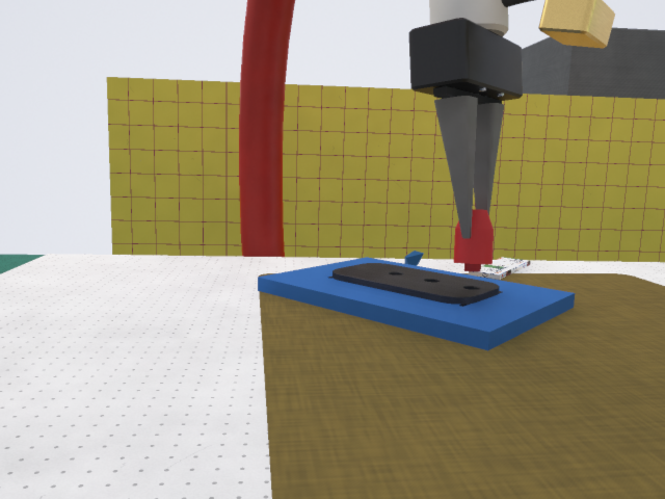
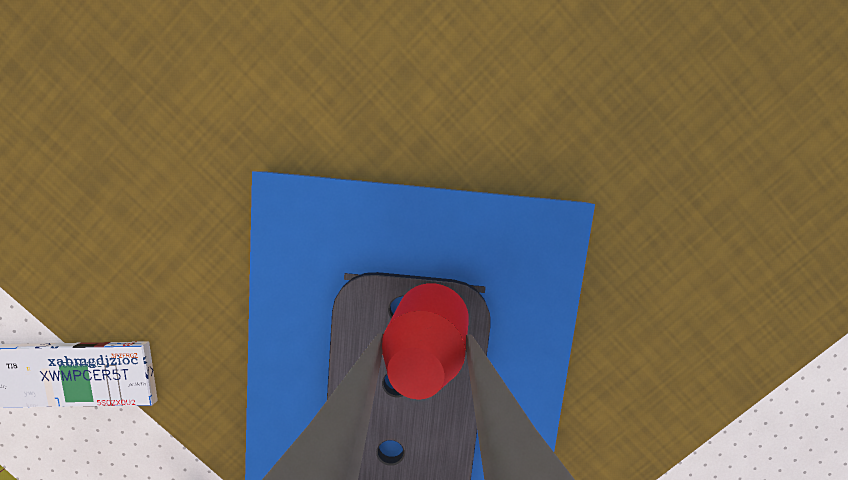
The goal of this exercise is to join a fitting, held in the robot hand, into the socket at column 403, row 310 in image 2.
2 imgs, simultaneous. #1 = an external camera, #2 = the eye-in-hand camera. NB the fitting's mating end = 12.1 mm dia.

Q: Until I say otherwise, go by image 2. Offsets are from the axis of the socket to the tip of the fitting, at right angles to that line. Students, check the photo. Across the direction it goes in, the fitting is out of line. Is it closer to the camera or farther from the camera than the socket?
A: Closer

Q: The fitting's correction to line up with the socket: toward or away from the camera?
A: Away

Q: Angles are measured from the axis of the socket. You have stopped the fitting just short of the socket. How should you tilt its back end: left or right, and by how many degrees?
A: Right, 7°

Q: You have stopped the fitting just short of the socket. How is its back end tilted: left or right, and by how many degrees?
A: Left, 7°

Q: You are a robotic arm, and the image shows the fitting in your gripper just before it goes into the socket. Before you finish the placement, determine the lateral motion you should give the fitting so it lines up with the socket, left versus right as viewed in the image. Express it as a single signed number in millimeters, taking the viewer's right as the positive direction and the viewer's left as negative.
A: -13 mm

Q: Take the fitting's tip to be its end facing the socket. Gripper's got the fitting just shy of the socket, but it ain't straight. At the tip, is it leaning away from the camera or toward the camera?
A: Toward

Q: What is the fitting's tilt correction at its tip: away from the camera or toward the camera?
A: The tip needs 5° away from the camera.

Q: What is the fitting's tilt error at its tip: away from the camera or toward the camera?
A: The tip is off by 5° toward the camera.
